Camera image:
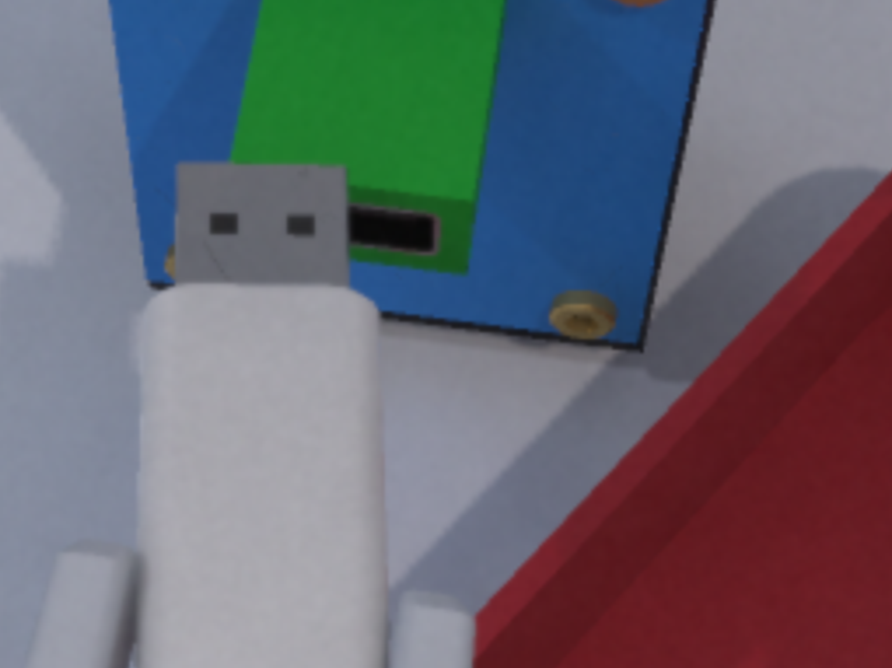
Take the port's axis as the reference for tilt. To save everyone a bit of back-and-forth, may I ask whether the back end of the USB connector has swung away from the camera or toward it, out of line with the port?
Toward
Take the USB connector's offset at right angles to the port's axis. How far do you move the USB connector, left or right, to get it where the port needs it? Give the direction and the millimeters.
6.8 mm right
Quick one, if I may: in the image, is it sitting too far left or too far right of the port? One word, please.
left
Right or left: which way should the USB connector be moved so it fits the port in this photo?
right
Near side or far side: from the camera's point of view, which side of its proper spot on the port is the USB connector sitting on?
Near side
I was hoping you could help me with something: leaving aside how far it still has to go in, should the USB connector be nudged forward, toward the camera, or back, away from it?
back
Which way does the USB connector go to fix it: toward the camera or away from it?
Away from the camera, 7.0 mm.
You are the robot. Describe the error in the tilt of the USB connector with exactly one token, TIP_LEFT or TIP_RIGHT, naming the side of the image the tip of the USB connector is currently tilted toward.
TIP_LEFT
